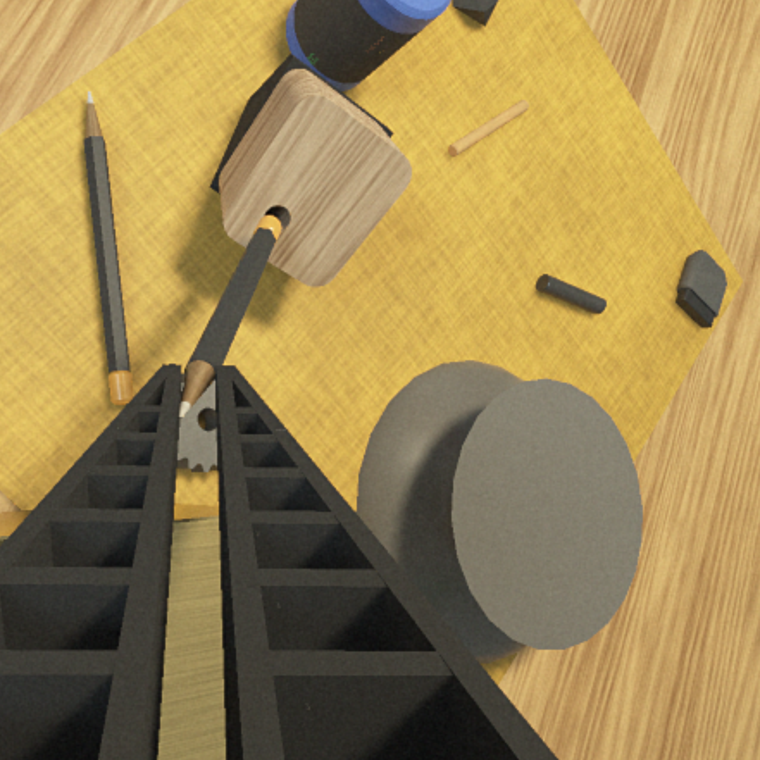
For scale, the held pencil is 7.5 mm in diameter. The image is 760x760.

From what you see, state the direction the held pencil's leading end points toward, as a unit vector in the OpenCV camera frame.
[0.21, -0.57, 0.80]
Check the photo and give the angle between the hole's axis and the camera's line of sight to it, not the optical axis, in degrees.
21
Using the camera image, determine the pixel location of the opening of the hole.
(277, 219)
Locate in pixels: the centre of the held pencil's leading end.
(269, 226)
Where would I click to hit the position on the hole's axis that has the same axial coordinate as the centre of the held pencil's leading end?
(278, 225)
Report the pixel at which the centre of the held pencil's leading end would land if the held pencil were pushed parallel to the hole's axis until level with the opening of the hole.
(268, 220)
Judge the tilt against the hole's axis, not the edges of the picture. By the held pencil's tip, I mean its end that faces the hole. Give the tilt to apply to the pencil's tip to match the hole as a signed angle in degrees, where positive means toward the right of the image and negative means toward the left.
-14°
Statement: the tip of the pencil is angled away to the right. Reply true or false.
true
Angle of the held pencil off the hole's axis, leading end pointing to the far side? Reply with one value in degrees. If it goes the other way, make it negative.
5
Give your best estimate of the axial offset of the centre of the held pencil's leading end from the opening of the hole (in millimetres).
5
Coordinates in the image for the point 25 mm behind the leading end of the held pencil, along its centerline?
(255, 257)
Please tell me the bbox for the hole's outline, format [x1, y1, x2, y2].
[263, 205, 290, 231]
